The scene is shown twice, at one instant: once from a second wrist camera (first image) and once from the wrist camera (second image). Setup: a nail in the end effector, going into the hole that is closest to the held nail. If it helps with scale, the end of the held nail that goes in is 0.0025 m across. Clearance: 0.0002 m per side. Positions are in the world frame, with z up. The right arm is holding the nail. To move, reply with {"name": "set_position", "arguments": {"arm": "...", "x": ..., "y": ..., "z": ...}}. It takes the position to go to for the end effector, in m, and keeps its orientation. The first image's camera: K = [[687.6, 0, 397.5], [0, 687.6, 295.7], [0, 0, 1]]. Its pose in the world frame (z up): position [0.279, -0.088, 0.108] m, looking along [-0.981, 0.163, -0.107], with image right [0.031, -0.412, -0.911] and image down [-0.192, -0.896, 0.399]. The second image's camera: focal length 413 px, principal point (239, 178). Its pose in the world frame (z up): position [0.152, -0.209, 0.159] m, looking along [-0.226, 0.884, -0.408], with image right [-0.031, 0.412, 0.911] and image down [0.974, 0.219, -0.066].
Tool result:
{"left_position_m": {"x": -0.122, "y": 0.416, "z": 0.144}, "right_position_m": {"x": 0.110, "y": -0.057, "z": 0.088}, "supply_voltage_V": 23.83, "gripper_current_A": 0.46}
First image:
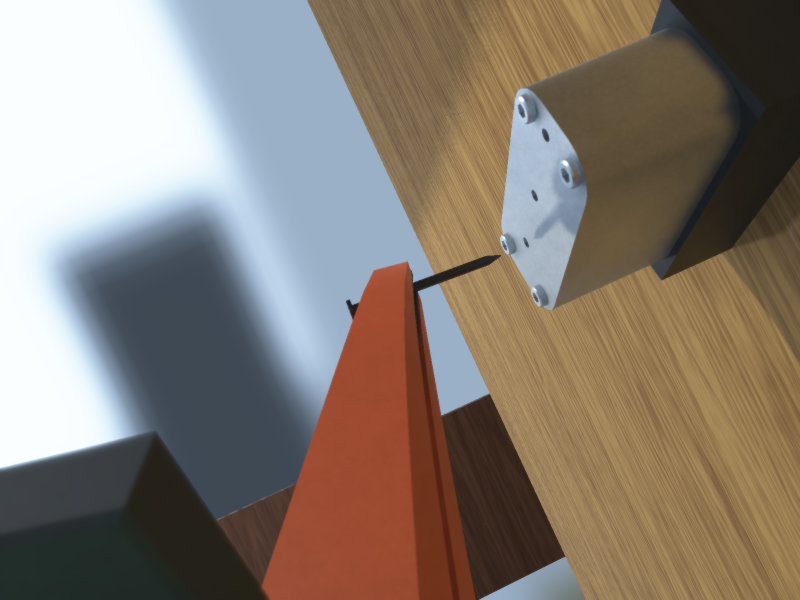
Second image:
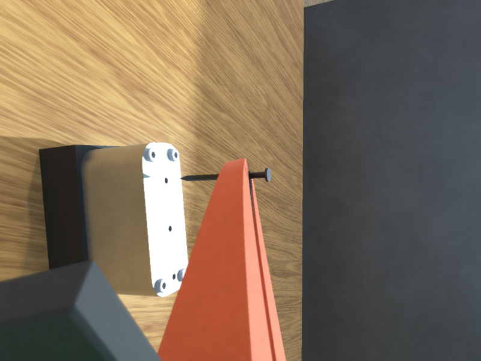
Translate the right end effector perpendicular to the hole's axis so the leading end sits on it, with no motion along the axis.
{"name": "set_position", "arguments": {"arm": "right", "x": 0.110, "y": -0.057, "z": 0.088}}
